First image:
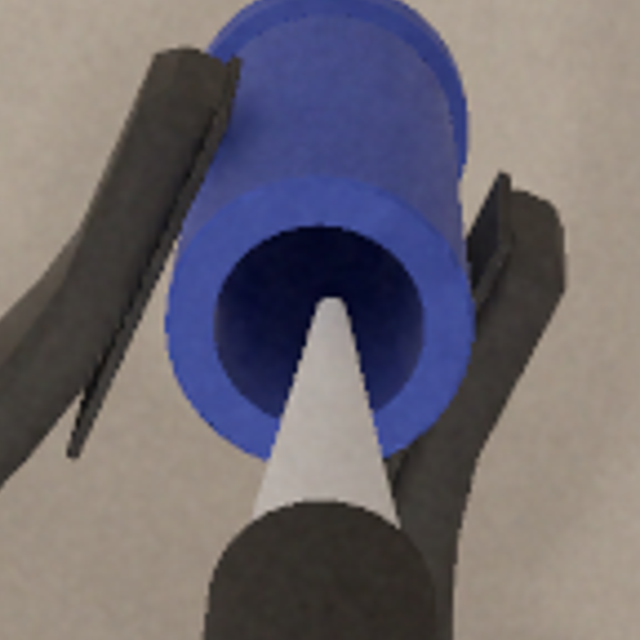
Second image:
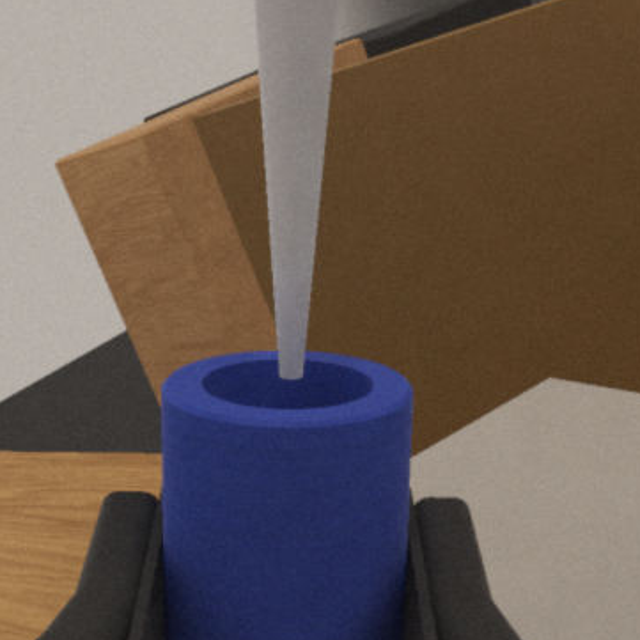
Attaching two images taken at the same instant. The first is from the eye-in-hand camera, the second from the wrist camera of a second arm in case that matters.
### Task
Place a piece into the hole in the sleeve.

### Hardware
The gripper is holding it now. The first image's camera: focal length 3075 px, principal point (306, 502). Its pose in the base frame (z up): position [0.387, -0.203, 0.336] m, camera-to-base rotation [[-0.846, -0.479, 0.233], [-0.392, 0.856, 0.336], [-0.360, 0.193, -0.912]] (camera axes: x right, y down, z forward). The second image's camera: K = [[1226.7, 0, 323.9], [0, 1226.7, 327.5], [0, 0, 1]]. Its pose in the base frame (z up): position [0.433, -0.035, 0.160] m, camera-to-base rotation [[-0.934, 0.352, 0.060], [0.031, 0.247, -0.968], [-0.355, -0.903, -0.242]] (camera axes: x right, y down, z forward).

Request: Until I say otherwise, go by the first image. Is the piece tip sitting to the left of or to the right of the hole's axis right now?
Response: right

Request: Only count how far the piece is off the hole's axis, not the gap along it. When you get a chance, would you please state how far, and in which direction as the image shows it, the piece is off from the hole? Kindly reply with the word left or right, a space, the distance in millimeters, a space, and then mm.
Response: right 1 mm

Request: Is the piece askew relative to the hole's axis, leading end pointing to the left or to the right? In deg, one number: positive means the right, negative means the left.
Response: 0

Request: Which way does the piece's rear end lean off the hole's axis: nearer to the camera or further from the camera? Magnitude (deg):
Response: 0°

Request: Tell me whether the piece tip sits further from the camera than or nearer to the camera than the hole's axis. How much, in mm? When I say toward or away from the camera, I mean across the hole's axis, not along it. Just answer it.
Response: 1 mm nearer

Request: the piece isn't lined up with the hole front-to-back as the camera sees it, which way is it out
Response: forward, toward the camera

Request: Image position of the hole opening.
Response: (319, 327)

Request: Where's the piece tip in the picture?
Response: (331, 311)

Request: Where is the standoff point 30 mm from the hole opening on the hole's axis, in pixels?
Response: (313, 472)

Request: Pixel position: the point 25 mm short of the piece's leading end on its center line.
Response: (327, 427)

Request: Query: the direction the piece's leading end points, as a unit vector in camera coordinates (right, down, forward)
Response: [0.02, -0.36, 0.93]

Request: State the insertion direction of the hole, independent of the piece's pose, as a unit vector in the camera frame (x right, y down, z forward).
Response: [0.02, -0.36, 0.93]

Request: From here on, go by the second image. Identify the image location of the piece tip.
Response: (291, 376)

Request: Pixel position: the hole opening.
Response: (287, 382)

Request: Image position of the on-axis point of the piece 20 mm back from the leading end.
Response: (294, 153)

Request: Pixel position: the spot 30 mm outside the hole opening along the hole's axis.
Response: (292, 37)

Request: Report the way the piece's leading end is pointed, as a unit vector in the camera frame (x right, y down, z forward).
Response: [-0.02, 0.97, 0.25]

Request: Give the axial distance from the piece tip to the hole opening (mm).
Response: 0

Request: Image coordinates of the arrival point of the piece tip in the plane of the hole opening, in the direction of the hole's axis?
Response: (291, 377)

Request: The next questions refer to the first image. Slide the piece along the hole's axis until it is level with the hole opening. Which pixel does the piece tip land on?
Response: (331, 310)
